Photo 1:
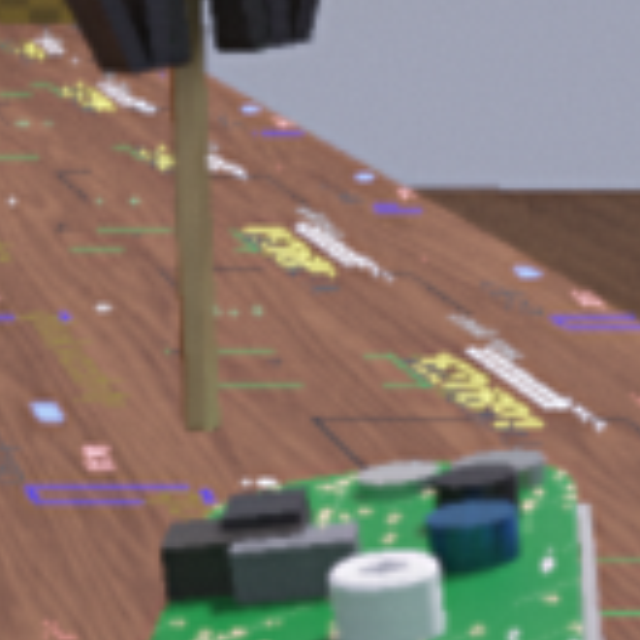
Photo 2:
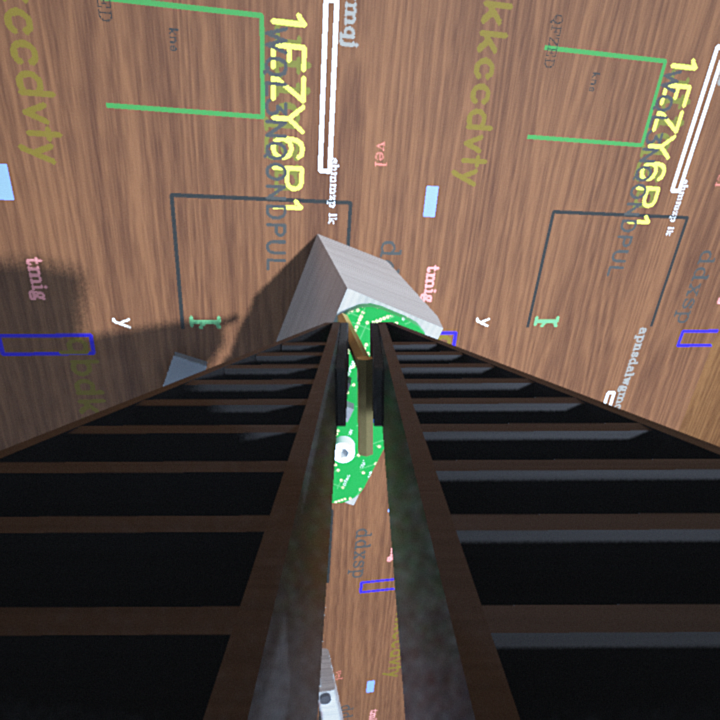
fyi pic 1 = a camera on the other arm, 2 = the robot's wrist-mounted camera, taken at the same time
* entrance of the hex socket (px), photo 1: [382, 566]
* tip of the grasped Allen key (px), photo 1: [201, 429]
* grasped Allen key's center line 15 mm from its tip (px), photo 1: [194, 251]
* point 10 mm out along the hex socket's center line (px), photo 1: [364, 425]
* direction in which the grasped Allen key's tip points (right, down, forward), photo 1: [0.07, 0.98, 0.17]
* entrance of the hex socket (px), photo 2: [342, 453]
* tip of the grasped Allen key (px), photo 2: [342, 318]
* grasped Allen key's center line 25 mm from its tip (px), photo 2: [351, 337]
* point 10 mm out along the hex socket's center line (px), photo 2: [341, 471]
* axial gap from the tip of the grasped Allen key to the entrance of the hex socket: 0.16 cm
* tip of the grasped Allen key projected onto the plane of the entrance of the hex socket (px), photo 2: [342, 316]
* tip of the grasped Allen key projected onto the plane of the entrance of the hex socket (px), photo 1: [204, 448]
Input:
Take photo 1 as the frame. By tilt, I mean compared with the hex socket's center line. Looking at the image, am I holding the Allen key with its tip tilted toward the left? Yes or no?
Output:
Yes
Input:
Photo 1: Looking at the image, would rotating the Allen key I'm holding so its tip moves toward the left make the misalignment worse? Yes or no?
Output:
Yes
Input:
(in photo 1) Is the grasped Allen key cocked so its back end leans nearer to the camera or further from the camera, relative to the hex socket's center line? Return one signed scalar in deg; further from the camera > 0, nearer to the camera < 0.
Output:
7.6
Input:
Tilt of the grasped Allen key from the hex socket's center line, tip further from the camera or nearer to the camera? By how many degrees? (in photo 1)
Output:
nearer, 7.6°
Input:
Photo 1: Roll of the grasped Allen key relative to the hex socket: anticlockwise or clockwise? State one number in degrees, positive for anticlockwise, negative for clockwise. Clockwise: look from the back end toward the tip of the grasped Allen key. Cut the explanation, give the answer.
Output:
23.2
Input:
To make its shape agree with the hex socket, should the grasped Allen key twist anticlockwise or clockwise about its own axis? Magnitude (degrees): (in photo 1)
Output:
clockwise, 23.2°
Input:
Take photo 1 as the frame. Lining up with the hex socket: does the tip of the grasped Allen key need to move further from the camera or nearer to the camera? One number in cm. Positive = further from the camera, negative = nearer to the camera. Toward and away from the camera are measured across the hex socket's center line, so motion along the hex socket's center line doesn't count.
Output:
-4.30
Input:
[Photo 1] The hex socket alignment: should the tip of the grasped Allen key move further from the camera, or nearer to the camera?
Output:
nearer
